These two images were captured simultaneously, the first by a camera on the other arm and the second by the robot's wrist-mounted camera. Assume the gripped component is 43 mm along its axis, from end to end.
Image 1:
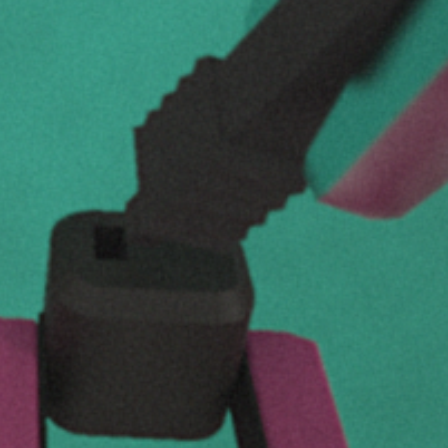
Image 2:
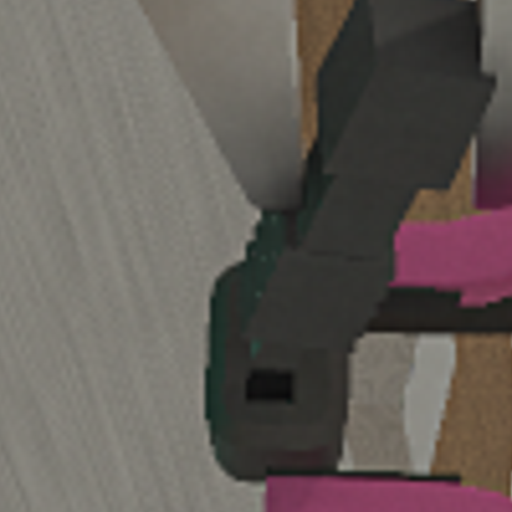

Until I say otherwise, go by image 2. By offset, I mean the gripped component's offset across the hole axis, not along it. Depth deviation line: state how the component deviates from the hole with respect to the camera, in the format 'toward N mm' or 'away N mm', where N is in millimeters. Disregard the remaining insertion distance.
away 2.4 mm

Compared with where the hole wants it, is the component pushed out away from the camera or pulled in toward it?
Pushed out

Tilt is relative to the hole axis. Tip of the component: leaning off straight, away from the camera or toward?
Toward

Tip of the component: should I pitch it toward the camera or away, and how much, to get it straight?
Away, 20°

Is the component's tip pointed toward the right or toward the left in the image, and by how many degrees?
Toward the left, 18°
